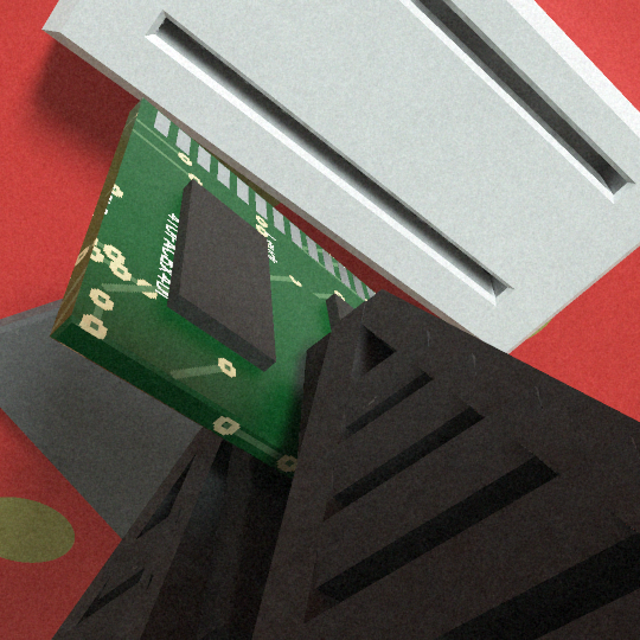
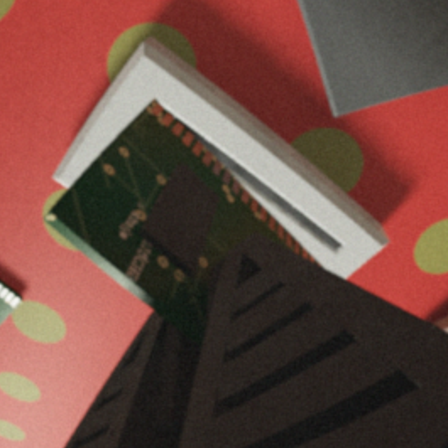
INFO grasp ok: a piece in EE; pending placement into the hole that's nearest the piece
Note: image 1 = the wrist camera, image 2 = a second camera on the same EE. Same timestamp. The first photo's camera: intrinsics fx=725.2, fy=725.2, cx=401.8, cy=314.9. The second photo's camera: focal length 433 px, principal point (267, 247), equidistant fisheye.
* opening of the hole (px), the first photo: (352, 178)
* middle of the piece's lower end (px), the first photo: (347, 279)
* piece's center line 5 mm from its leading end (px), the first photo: (354, 308)
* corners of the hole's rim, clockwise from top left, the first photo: (164, 18), (508, 290), (496, 300), (153, 35)
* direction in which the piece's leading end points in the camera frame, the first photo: [-0.18, -0.56, 0.81]
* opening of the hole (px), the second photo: (255, 183)
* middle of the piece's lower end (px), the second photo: (262, 209)
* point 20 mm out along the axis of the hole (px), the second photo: (259, 244)
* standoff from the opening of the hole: 15.2 mm
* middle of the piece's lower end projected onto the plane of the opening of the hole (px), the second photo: (258, 168)
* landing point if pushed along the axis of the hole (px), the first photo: (348, 205)

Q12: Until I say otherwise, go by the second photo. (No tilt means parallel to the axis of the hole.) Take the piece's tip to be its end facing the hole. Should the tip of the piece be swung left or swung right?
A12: It should be swung left.

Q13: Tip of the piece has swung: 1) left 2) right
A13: 2

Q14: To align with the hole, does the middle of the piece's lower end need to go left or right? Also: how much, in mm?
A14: left, 0.7 mm

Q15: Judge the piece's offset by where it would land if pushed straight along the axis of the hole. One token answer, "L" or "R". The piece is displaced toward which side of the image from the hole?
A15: R

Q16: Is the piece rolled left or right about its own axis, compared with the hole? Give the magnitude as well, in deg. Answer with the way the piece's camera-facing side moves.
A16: right, 7 degrees

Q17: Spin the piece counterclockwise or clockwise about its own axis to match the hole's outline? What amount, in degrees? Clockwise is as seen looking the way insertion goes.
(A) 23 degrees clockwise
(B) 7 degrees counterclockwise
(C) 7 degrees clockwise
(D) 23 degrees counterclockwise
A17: B

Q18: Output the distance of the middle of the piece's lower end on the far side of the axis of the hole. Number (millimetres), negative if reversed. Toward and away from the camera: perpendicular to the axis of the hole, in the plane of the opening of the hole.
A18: -3.2

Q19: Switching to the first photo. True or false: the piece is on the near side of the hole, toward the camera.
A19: False

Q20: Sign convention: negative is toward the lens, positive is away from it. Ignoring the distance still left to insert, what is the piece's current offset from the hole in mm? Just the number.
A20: 3.2
